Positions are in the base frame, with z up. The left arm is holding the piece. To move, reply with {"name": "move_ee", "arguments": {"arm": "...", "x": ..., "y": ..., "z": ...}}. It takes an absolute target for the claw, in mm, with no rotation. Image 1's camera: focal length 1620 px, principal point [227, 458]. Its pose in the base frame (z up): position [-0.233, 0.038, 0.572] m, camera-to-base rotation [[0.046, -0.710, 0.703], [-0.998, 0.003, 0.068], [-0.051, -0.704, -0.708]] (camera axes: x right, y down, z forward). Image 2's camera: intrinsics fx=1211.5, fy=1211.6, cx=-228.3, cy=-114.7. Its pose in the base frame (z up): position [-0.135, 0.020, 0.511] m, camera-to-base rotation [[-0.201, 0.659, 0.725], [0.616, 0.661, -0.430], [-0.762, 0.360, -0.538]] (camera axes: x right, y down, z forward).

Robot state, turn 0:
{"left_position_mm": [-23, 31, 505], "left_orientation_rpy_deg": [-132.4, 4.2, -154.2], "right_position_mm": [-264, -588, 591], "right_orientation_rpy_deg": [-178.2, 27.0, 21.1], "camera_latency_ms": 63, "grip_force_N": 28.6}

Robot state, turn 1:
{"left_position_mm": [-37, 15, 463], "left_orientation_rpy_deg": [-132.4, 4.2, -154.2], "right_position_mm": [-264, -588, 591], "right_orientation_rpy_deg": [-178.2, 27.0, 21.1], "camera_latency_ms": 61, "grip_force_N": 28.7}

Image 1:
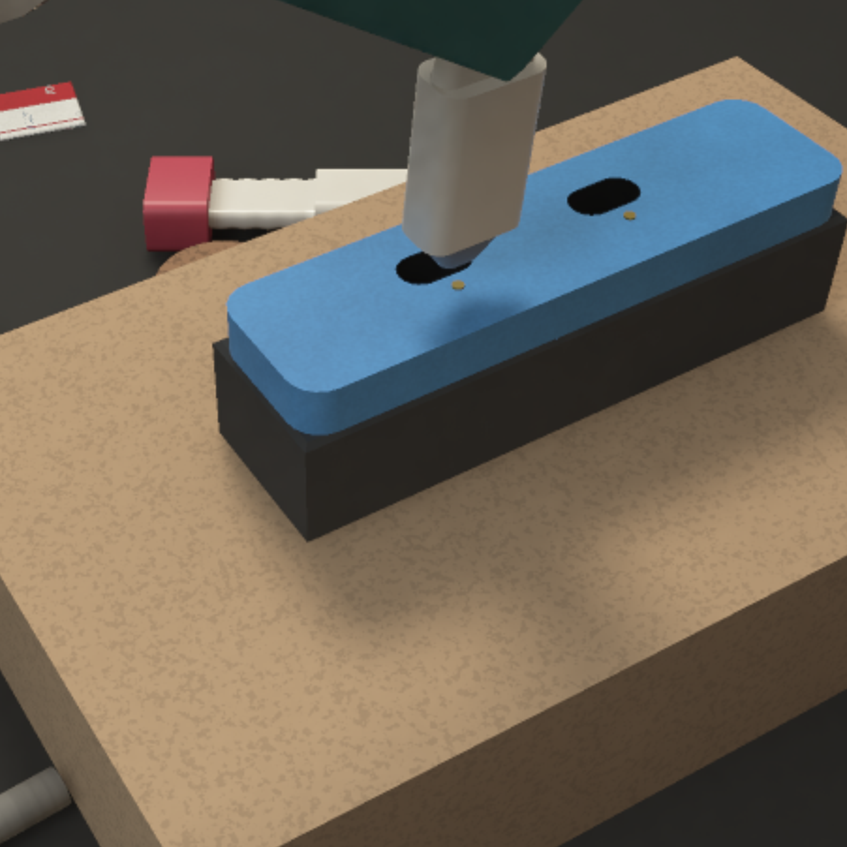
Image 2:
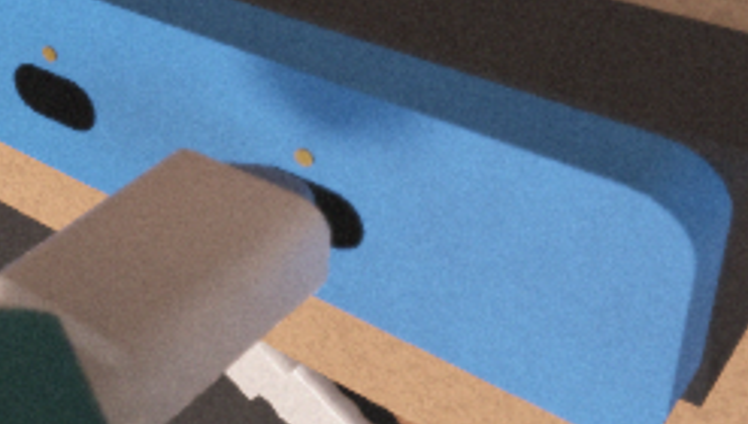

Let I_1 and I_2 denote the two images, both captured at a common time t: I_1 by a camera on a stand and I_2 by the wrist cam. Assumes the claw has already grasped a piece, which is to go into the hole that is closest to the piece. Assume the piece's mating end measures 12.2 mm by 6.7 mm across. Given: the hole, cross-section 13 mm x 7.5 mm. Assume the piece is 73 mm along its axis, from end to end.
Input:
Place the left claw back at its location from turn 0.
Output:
{"name": "move_ee", "arguments": {"arm": "left", "x": -23, "y": 31, "z": 505}}

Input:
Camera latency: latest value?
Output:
61 ms

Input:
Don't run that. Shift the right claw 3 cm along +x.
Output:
{"name": "move_ee", "arguments": {"arm": "right", "x": -234, "y": -588, "z": 591}}
